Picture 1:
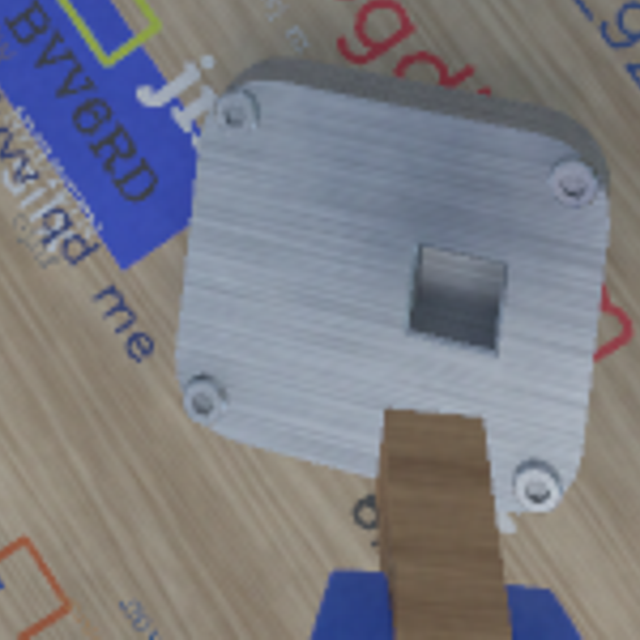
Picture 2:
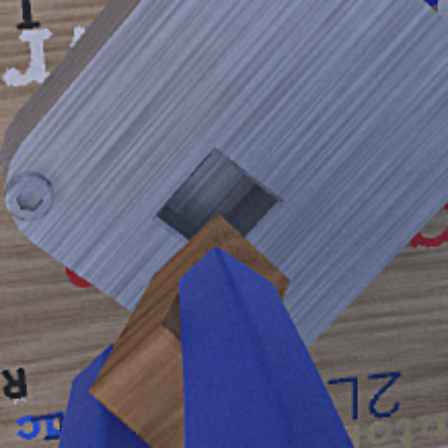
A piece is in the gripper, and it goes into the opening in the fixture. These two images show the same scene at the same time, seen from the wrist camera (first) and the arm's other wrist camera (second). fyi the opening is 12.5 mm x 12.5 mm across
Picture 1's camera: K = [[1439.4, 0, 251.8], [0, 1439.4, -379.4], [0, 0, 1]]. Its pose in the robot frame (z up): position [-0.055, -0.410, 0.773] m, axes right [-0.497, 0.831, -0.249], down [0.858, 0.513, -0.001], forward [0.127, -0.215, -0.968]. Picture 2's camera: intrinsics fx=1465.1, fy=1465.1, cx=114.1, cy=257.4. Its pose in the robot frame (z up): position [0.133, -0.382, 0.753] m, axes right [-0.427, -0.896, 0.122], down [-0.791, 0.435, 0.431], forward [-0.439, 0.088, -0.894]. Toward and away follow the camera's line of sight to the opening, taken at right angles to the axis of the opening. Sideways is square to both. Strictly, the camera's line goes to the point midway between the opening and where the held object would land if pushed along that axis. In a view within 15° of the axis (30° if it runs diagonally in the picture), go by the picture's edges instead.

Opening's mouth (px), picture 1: (455, 299)
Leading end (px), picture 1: (428, 445)
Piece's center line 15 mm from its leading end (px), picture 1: (438, 557)
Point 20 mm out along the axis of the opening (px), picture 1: (438, 369)
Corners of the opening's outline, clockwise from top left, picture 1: (417, 247), (504, 266), (493, 352), (407, 331)
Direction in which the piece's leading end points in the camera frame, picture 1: [0.04, -0.31, 0.95]
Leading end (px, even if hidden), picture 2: (222, 275)
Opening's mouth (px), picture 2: (218, 210)
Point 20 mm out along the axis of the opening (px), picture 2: (246, 272)
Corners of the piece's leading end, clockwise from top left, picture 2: (162, 272), (219, 218), (283, 277), (225, 330)
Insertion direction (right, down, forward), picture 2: [-0.12, -0.43, 0.89]
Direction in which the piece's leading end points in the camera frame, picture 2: [0.26, -0.41, 0.88]
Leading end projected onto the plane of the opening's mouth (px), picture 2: (186, 189)
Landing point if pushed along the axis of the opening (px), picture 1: (453, 340)

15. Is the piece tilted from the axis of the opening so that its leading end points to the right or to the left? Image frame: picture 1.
Left

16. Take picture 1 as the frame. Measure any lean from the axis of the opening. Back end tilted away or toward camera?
away

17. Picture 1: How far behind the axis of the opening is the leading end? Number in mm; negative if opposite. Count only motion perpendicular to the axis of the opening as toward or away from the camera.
5.8

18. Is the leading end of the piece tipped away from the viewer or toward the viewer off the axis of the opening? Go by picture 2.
Away

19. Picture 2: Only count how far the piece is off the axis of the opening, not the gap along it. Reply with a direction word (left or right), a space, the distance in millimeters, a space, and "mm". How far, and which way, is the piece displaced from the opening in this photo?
left 3.0 mm
